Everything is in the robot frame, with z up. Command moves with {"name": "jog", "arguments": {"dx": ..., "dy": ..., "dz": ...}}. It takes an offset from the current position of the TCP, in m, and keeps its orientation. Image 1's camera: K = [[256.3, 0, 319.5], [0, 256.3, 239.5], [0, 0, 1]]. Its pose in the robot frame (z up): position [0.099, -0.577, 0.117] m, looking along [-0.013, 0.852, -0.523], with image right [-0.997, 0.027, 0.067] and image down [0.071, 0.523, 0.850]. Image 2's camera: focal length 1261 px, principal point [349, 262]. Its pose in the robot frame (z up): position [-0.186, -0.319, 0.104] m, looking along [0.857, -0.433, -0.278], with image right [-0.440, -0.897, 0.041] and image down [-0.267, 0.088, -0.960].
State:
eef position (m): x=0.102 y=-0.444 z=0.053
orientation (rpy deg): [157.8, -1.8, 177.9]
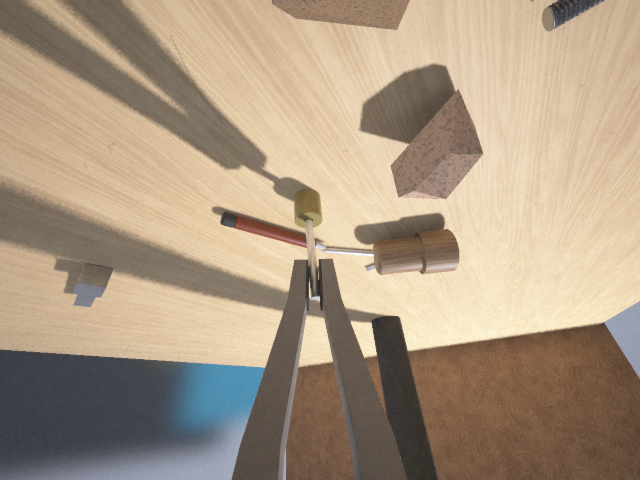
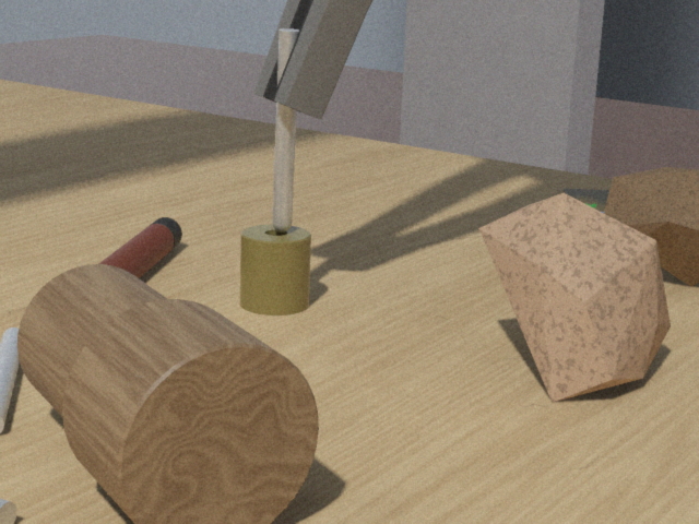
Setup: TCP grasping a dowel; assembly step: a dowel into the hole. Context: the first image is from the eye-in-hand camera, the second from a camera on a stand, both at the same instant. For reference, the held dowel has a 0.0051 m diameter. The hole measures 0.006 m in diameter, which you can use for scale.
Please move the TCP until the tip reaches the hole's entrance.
{"name": "jog", "arguments": {"dx": 0.000, "dy": 0.002, "dz": 0.000}}
